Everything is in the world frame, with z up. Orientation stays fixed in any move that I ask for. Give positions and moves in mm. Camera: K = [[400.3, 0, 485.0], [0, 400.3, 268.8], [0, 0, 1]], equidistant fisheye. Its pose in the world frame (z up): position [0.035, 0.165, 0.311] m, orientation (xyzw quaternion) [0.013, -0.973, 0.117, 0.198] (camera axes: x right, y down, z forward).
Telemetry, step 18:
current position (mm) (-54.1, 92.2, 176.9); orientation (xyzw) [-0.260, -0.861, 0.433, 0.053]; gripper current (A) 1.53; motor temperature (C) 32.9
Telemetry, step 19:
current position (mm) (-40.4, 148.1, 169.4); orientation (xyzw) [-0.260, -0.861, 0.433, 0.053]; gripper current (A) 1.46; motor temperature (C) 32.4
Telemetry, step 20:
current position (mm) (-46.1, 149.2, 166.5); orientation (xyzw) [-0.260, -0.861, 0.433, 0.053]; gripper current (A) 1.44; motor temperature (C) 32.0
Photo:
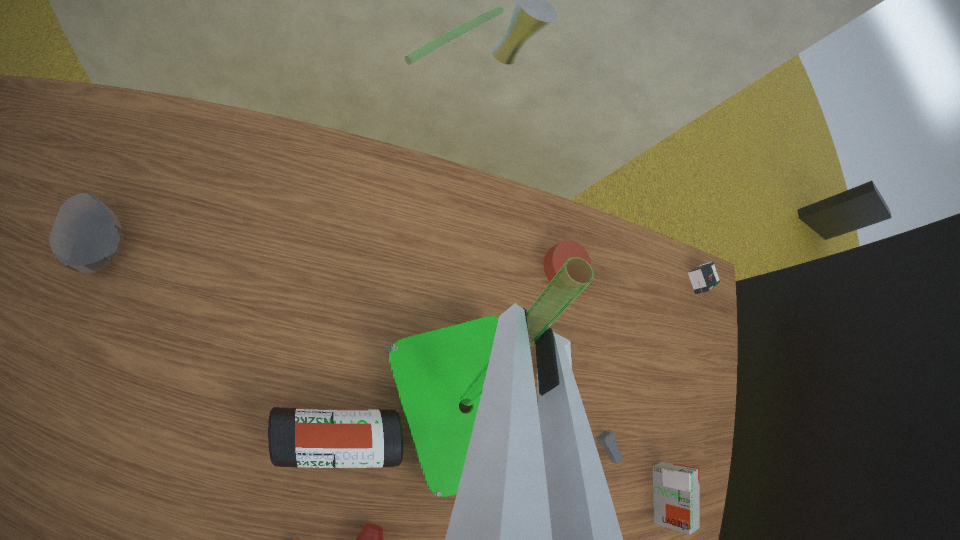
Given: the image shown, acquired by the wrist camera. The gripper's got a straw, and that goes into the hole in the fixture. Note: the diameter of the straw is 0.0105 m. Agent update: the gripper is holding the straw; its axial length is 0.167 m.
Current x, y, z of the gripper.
(-46.1, 149.2, 166.5)
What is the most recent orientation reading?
[-0.260, -0.861, 0.433, 0.053]
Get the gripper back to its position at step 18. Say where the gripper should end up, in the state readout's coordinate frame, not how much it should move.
(-54.1, 92.2, 176.9)
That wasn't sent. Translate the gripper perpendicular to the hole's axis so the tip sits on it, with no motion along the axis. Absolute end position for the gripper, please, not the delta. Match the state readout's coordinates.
(-53.2, 157.0, 166.5)
